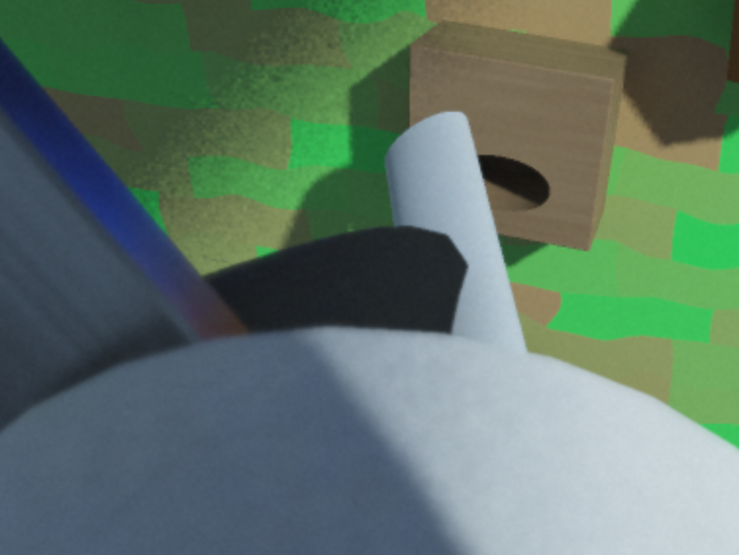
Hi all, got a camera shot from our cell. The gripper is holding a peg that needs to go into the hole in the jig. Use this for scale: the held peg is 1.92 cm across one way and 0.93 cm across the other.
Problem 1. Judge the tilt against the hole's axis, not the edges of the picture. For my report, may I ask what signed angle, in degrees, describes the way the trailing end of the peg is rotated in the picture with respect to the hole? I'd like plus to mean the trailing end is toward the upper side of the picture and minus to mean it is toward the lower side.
-17°
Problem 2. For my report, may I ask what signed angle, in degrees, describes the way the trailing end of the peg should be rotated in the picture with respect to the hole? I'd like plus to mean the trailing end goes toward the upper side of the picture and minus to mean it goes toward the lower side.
+17°
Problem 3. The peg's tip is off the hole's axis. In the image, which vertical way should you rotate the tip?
Down
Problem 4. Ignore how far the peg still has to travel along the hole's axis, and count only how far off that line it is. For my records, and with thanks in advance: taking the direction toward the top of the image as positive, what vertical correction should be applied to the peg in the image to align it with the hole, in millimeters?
-11.3 mm
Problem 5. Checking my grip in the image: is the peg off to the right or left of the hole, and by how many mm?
Left, 12.1 mm
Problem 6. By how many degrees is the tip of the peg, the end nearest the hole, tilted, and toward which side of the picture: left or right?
23° to the left
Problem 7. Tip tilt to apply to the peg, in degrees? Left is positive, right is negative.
-23°
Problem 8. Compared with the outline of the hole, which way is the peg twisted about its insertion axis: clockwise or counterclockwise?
It's twisted counterclockwise.
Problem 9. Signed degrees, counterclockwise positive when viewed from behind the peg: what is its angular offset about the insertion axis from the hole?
+38
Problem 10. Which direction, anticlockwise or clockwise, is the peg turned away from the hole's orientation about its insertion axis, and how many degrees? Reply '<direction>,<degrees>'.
anticlockwise,38
